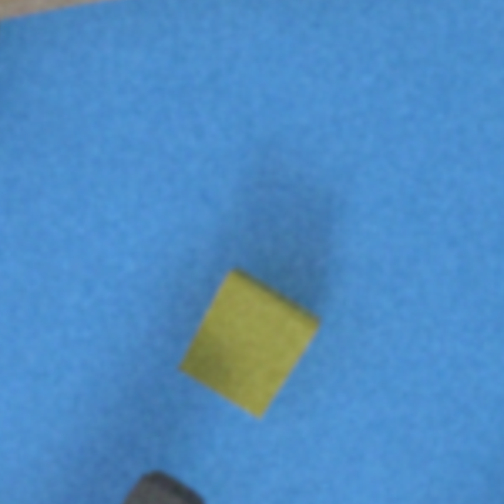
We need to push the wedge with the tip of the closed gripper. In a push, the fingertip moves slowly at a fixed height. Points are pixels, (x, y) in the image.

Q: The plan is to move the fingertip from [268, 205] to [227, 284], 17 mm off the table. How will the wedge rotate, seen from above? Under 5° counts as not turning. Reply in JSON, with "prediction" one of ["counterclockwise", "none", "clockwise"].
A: {"prediction": "counterclockwise"}
